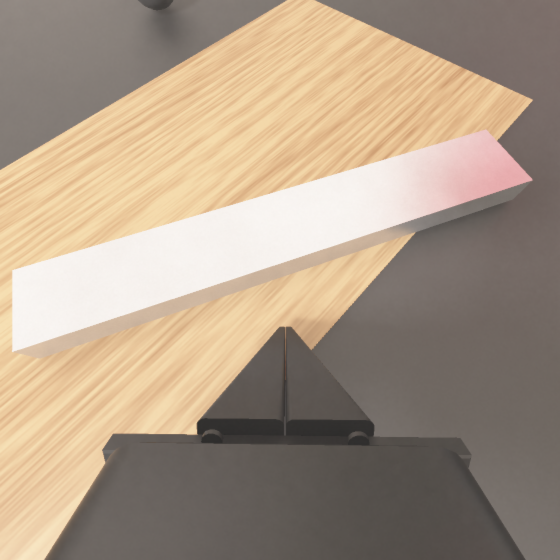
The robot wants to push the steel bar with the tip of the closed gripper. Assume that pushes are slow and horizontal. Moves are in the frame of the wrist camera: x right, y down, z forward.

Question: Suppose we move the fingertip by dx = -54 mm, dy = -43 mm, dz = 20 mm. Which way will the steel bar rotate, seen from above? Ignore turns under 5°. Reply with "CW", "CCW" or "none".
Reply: CW
